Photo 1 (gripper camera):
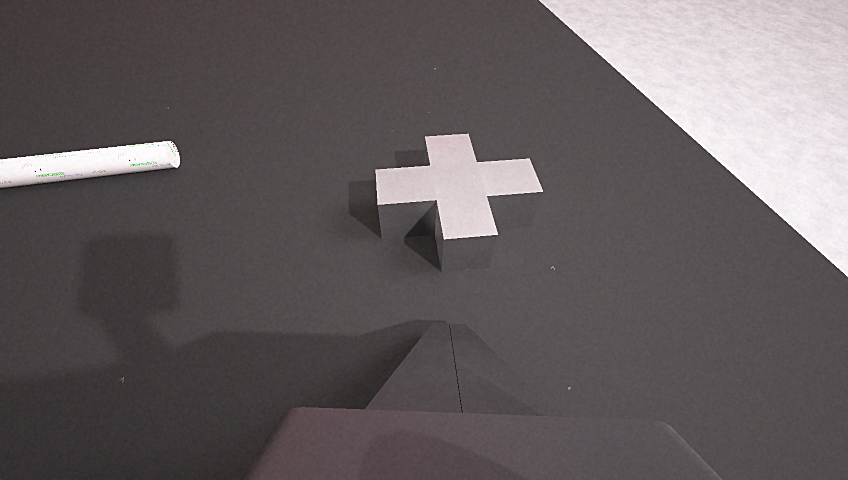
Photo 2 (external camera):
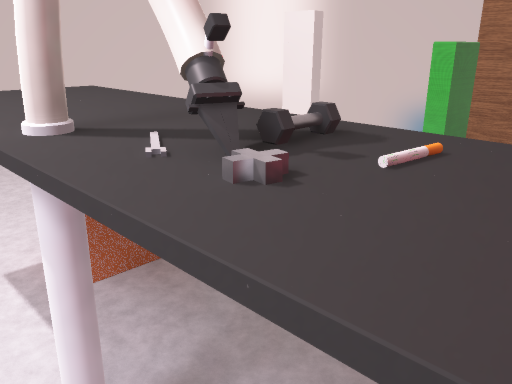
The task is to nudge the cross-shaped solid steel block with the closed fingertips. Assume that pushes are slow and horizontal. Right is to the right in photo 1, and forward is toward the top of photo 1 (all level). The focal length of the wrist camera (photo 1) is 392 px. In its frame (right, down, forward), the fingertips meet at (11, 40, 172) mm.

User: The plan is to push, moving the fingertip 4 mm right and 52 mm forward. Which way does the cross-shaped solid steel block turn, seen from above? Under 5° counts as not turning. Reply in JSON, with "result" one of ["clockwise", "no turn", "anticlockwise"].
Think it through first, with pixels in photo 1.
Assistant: The push goes from (448, 331) to (452, 238).
In photo 1, it goes mostly up.
The center of mass is at (455, 198). Projected to the push's height, it's at (454, 206).
The push's line passes through the center of mass.
Pushing up, through the center of mass, slides it with almost no turn.
Answer: {"result": "no turn"}
